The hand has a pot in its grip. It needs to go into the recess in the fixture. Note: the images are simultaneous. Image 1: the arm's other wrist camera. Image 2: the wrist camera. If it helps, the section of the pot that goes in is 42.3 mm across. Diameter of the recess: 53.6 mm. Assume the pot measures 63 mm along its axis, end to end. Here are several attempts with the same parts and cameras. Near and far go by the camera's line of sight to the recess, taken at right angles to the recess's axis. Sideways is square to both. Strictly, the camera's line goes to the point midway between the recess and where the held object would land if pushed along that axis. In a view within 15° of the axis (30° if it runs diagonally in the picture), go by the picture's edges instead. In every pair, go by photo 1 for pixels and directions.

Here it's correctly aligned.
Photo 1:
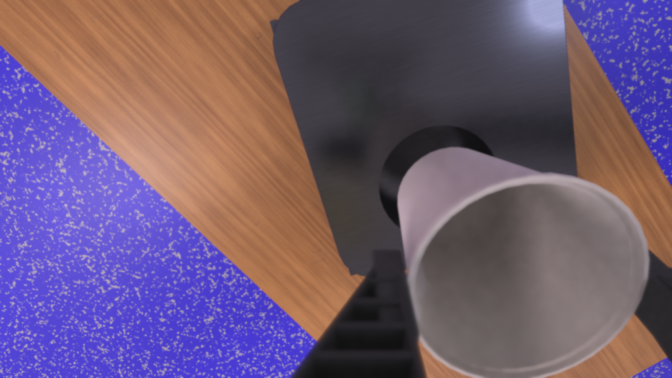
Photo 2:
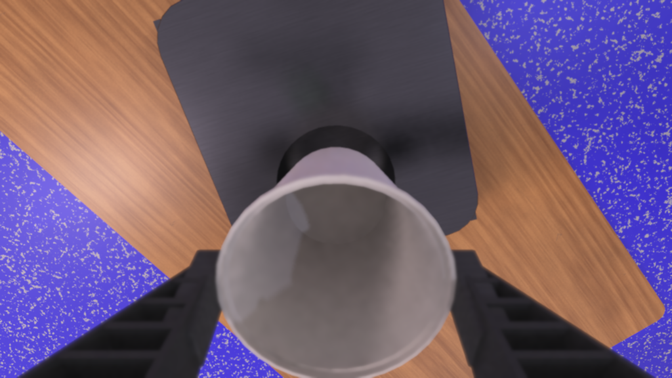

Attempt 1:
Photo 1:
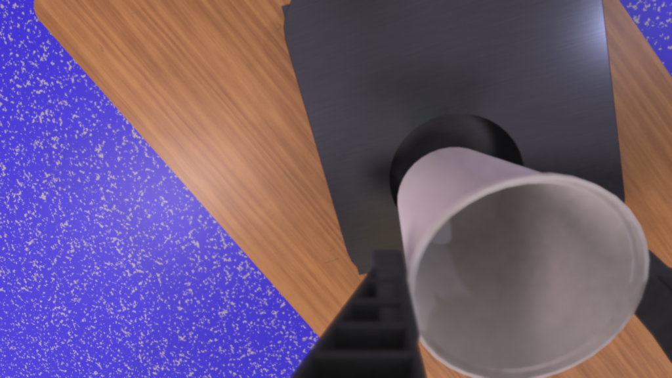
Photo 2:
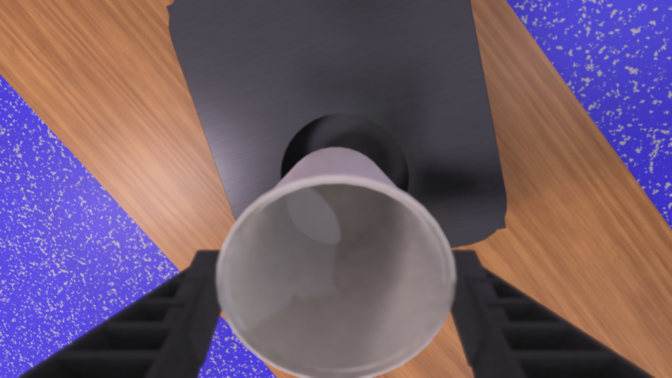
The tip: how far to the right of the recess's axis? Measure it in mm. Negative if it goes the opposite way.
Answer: -5
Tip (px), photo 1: (449, 198)
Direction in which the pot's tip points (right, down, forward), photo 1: [0.00, -0.32, 0.95]

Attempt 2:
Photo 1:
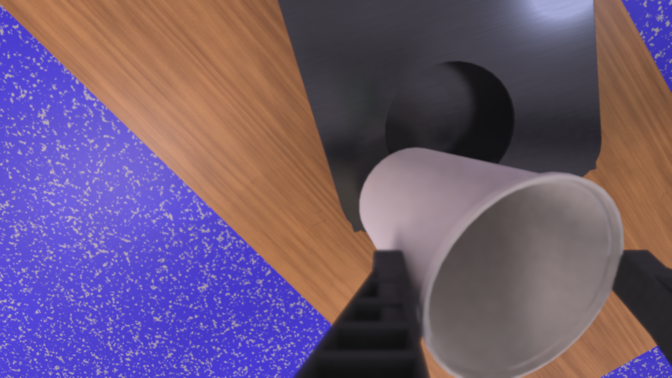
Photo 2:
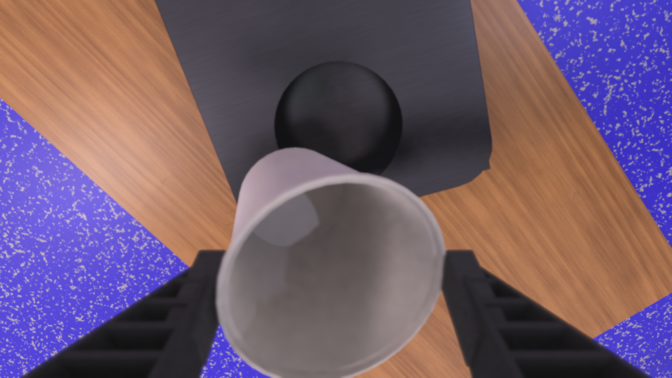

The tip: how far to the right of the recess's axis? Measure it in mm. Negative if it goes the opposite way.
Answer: -18
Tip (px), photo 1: (409, 199)
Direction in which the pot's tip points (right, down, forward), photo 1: [-0.29, -0.32, 0.90]
